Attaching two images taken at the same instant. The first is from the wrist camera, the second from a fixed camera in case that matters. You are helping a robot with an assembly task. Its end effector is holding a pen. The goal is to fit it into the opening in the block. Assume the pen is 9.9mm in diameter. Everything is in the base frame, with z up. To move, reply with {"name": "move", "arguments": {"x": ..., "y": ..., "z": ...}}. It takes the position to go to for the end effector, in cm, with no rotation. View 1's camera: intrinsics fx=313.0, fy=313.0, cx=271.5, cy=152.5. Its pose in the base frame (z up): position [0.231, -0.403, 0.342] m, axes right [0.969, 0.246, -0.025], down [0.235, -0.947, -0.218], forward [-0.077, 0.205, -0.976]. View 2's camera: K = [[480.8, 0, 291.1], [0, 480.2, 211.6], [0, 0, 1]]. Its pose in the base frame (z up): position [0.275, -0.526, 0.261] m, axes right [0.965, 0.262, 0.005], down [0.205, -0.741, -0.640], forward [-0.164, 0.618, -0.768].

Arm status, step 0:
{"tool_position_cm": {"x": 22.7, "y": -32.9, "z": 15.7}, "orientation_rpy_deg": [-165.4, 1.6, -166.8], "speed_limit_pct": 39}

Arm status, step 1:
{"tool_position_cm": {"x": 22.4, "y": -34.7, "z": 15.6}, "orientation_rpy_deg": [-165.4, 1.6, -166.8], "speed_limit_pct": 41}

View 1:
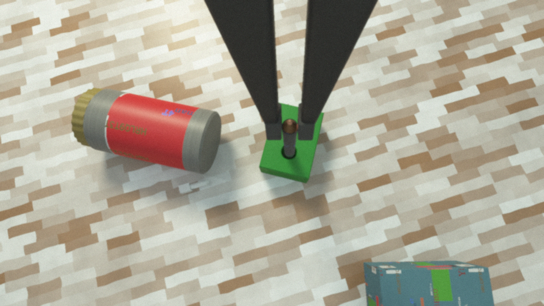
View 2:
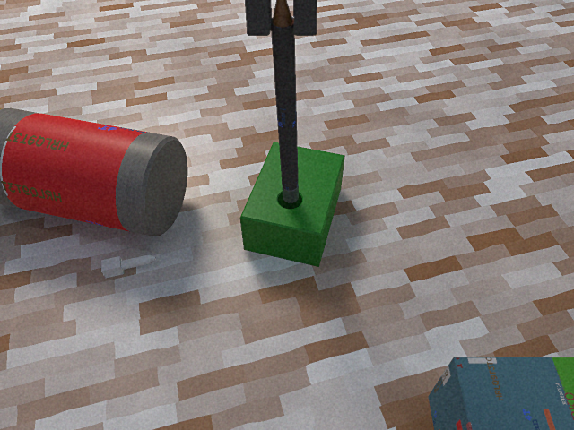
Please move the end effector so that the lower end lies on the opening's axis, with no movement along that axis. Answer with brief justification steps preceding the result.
Now at {"x": 22.4, "y": -34.7, "z": 15.6}
Move by {"x": -0.1, "y": 0.1, "z": 0.0}
x: 22.4 - 0.1 = 22.3
y: -34.7 + 0.1 = -34.6
z: 15.6 + 0.0 = 15.6
Answer: {"name": "move", "arguments": {"x": 22.3, "y": -34.6, "z": 15.6}}

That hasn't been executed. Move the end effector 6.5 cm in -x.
{"name": "move", "arguments": {"x": 15.9, "y": -34.7, "z": 15.6}}

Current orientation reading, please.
[-165.4, 1.6, -166.8]
